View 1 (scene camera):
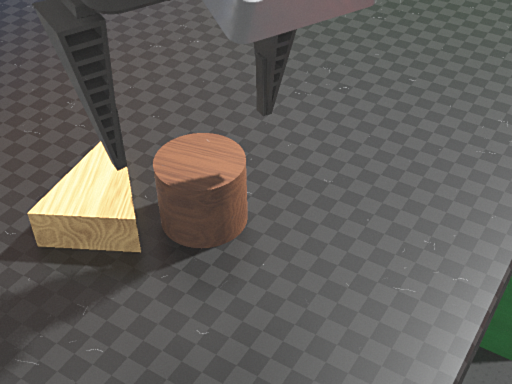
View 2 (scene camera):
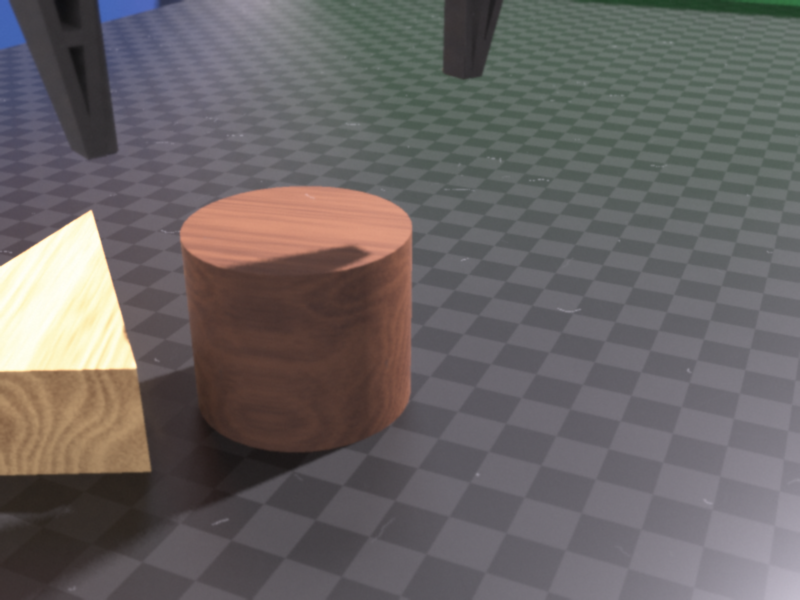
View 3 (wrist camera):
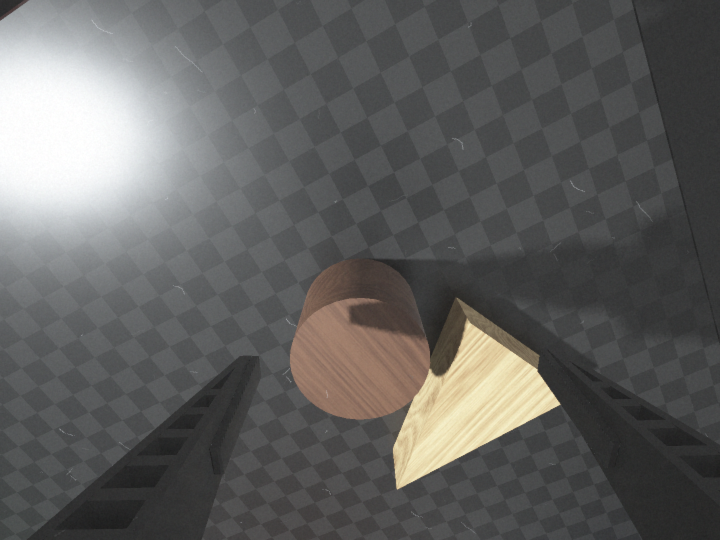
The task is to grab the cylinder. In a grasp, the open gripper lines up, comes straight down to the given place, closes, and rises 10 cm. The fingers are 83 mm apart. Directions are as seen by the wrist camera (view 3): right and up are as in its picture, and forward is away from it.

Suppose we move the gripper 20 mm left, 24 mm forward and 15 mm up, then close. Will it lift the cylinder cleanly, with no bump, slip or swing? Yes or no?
No

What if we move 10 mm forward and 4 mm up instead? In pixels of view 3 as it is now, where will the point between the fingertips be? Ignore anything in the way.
(396, 344)

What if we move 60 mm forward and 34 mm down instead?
(386, 409)

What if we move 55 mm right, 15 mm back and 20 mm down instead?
(612, 453)

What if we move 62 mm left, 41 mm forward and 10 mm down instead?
(233, 365)
